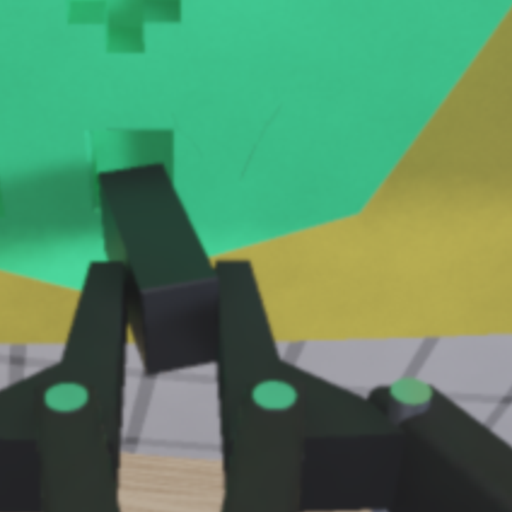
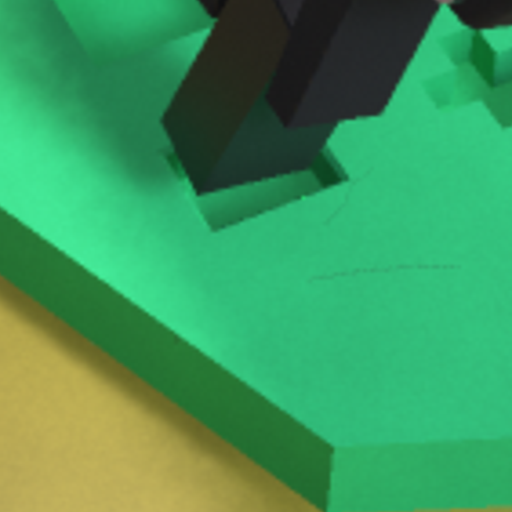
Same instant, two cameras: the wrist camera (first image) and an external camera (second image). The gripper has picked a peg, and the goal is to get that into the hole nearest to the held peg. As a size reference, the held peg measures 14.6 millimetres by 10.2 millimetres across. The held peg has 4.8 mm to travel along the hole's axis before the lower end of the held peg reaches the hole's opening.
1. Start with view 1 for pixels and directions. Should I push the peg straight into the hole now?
No. Swing the peg's back end 13° left and 14° farther from the camera, pivoting on its tip. Shift the peg 2.8 mm closer to the camera. Then guide it straight in.
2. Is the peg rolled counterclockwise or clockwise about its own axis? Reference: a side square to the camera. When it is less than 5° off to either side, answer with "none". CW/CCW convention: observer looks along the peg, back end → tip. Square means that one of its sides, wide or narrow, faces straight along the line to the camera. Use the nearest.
Clockwise
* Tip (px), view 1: (132, 206)
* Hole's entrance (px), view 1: (131, 172)
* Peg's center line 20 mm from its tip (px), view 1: (161, 279)
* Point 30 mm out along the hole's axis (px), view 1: (126, 322)
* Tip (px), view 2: (233, 146)
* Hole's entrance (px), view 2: (253, 164)
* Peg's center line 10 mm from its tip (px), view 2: (263, 98)
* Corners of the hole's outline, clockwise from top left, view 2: (164, 152), (292, 104), (342, 177), (212, 227)
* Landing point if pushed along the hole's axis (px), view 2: (232, 173)
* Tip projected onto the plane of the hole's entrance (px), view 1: (132, 185)
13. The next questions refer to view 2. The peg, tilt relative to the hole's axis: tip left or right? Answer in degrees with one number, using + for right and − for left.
-18
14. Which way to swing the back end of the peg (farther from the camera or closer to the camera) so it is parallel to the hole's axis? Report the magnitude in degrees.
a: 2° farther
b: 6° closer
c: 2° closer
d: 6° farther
d
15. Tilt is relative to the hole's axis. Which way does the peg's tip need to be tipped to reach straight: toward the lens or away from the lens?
Toward the lens, by 6°.
